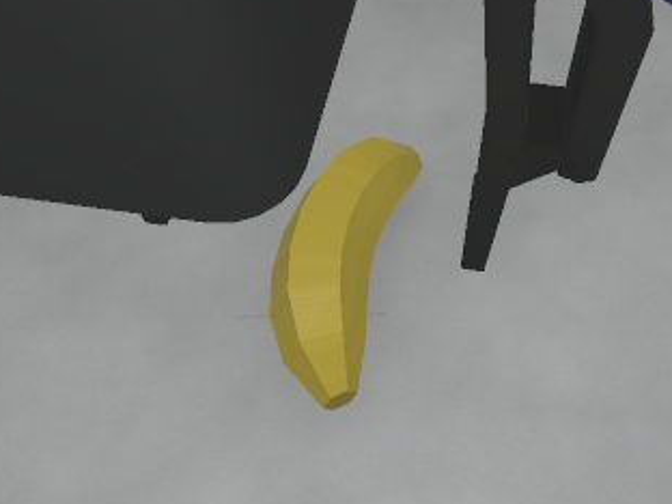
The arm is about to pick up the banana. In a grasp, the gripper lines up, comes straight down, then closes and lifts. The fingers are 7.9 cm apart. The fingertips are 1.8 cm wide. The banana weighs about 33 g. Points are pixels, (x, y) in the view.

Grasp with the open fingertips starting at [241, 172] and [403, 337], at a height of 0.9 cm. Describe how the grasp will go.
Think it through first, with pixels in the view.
Way in: clear.
The fingers overlap it by 1.5 cm from their tips.
Width at the pads: 4.1 cm
Once gripped, the pads press on it head-on.
Weight: about 33 g
Center of mass: [340, 243], 0.7 cm horizontally from the middle of where it's gripped
The pads can hold that.
Answer: It's held firmly, and lifts cleanly.
